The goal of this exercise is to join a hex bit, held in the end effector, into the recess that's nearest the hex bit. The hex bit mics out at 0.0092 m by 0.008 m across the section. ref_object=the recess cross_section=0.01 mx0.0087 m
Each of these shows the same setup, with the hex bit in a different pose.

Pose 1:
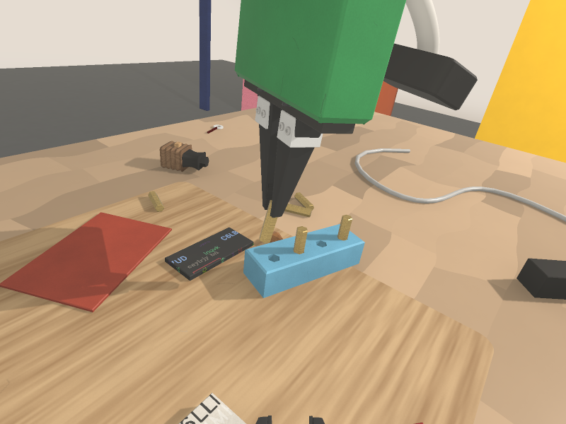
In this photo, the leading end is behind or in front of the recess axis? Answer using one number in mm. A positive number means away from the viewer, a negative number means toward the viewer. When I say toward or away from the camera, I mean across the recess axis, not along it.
-2.9
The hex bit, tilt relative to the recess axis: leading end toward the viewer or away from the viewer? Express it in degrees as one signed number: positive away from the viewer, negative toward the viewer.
-6
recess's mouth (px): [273, 258]
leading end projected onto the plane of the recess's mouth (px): [262, 259]
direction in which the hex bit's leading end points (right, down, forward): [-0.27, 0.87, 0.40]

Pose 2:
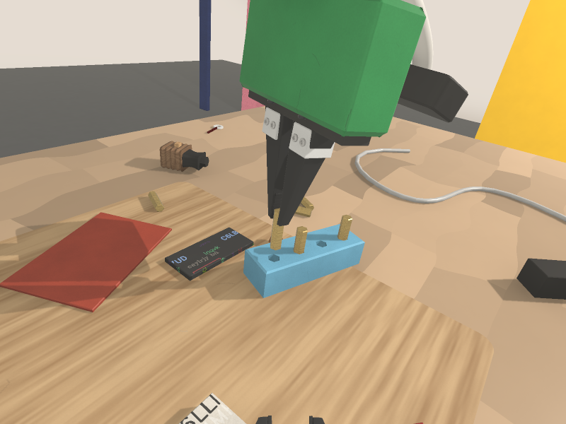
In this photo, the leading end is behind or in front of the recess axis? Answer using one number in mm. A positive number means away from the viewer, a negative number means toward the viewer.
0.0
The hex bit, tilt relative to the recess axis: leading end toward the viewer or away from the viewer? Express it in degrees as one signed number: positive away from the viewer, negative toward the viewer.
0
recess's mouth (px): [273, 258]
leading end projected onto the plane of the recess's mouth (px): [273, 258]
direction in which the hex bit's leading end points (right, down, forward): [-0.12, 0.86, 0.50]

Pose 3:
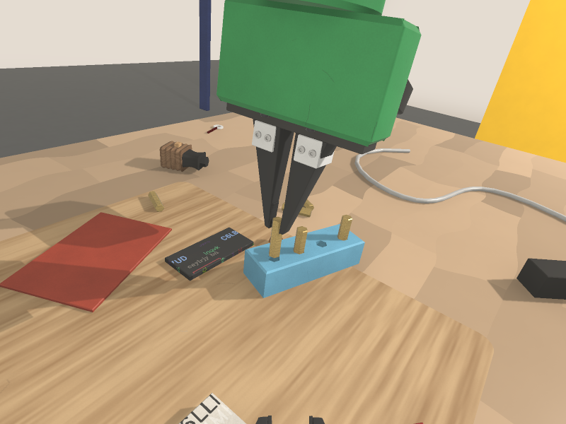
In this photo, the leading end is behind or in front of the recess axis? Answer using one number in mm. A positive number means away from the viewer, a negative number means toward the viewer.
0.3
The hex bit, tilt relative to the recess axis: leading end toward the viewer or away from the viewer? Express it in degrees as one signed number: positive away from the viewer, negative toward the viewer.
0
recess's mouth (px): [273, 258]
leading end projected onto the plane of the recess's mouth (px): [273, 257]
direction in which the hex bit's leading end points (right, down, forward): [-0.11, 0.86, 0.50]

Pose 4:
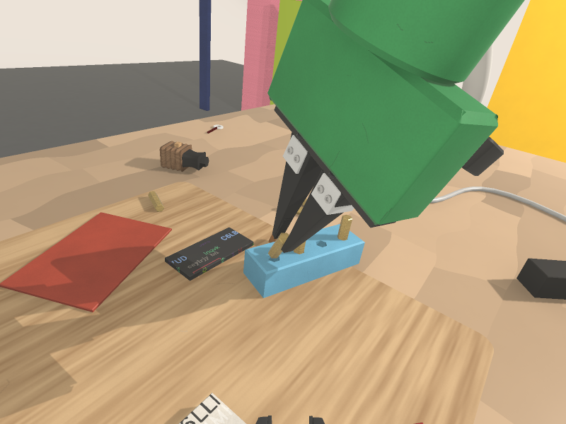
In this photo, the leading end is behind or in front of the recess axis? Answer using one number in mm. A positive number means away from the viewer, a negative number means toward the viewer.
1.6
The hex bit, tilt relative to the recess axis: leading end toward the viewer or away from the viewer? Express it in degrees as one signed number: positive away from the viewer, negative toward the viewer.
32
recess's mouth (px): [273, 258]
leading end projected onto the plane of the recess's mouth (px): [273, 256]
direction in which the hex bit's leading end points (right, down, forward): [-0.27, 0.43, 0.86]

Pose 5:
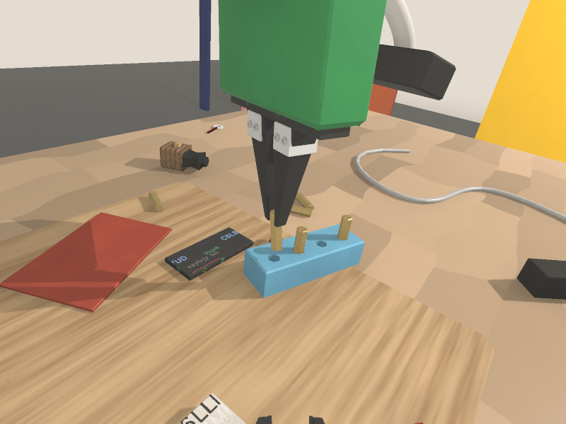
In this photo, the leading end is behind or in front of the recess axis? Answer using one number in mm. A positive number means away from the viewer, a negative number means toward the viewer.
-1.5
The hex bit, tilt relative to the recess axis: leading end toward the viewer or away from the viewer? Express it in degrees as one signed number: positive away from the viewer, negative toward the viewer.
1
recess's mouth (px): [273, 258]
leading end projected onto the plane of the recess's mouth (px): [275, 259]
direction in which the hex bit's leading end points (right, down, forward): [0.02, 0.86, 0.51]

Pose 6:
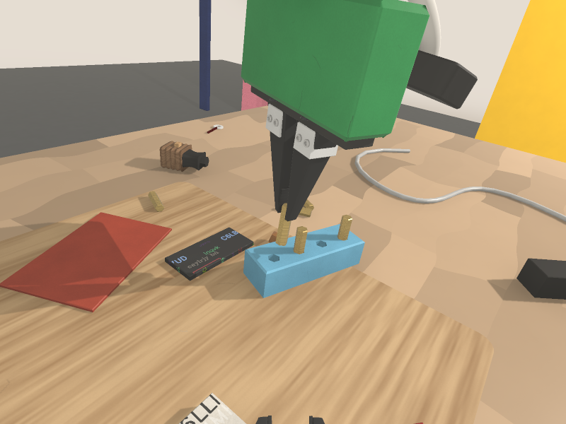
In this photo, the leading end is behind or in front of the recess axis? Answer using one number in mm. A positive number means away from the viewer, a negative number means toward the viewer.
3.3
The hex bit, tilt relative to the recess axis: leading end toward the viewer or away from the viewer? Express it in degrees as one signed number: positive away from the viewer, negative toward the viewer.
-6
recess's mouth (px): [273, 258]
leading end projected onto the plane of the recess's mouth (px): [279, 256]
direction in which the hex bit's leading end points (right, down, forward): [-0.16, 0.90, 0.41]
